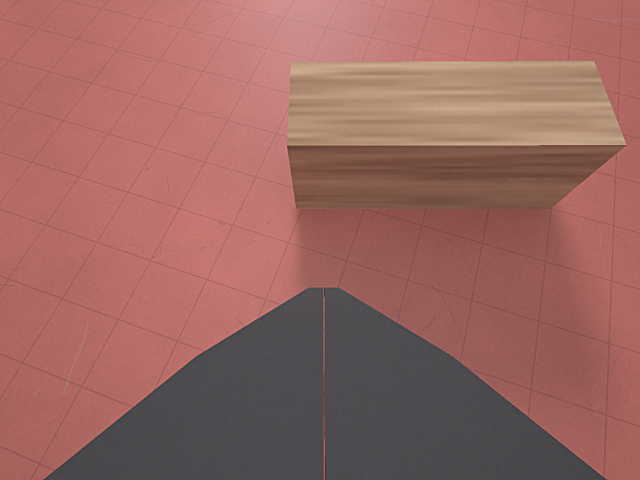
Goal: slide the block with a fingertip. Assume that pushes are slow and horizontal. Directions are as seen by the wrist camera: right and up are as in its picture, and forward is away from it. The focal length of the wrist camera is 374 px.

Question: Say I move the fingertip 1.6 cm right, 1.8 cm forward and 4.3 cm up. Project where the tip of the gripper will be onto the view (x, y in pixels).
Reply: [378, 132]

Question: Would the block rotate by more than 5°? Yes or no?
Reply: Yes
